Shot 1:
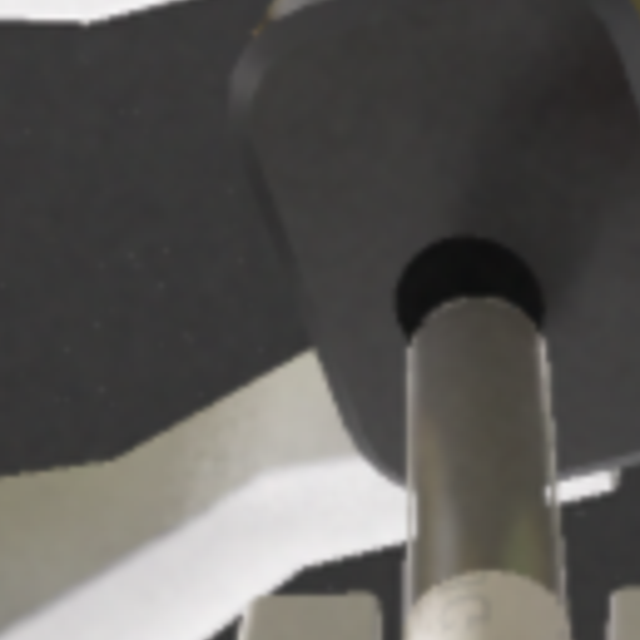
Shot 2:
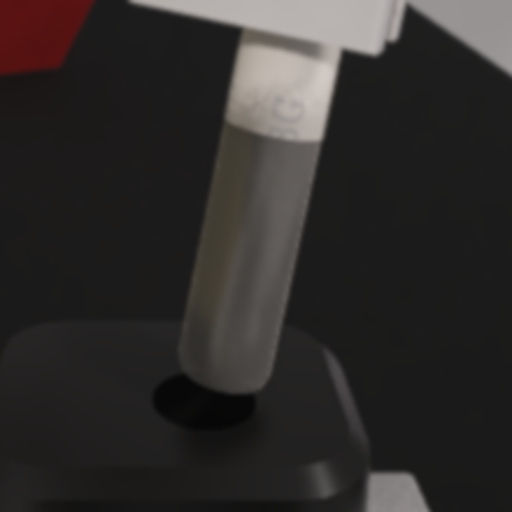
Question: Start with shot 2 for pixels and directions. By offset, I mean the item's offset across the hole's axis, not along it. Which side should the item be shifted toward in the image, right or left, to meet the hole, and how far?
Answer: Left, 2 mm
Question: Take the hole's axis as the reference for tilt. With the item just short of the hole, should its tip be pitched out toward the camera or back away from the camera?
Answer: Back away from the camera
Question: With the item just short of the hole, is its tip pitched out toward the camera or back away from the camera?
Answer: Out toward the camera
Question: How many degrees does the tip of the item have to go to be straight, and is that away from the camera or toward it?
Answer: 6°, away from the camera
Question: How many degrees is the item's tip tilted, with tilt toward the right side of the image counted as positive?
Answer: -10°
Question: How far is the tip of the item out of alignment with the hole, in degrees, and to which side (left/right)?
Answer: 10 degrees, left
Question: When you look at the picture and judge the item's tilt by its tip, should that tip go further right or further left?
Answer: The tip should go further right.
